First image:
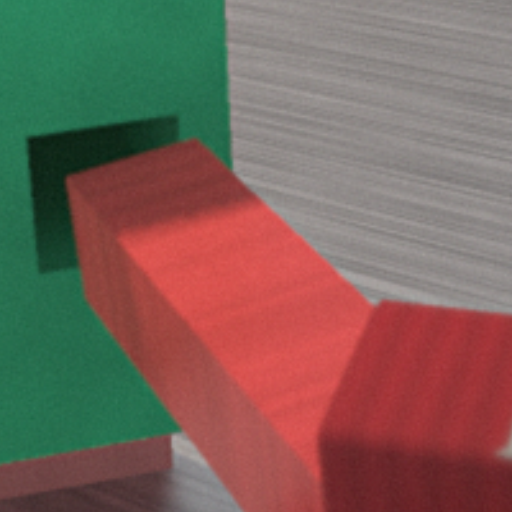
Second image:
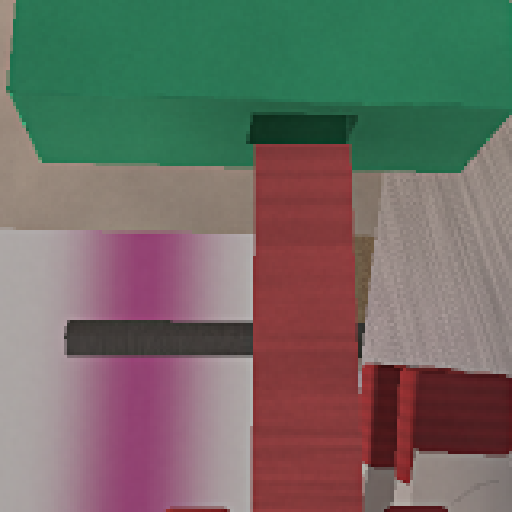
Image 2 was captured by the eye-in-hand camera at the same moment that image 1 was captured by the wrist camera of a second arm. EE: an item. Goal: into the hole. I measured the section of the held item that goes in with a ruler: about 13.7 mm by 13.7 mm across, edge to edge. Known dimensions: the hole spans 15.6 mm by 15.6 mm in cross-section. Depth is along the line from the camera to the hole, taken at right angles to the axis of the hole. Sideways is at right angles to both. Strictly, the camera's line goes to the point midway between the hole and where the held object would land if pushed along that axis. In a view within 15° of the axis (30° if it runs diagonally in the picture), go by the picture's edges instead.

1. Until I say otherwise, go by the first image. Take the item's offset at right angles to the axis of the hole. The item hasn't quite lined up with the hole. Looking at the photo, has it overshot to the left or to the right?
It has overshot to the right.
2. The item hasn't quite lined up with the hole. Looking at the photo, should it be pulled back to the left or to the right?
It should be pulled back to the left.
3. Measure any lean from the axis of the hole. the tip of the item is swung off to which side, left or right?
left
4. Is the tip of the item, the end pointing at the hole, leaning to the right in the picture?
No
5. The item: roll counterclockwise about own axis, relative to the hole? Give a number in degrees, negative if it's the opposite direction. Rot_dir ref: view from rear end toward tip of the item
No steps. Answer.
+4
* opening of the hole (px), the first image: [107, 194]
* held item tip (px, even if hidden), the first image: [139, 216]
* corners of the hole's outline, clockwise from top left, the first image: [25, 136], [178, 113], [186, 250], [38, 274]
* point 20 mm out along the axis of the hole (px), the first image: [155, 295]
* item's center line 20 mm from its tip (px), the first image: [226, 316]
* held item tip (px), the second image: [301, 162]
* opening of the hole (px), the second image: [300, 130]
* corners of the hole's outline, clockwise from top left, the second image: [252, 112], [359, 116], [345, 146], [247, 143]
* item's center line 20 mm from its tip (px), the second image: [303, 292]
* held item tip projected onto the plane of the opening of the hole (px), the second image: [301, 126]
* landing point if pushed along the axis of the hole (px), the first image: [126, 191]
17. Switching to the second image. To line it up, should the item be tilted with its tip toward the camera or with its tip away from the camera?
Tilt it 9° with its tip toward the camera.
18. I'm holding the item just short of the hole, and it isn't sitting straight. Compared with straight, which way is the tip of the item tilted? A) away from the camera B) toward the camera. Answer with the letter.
A
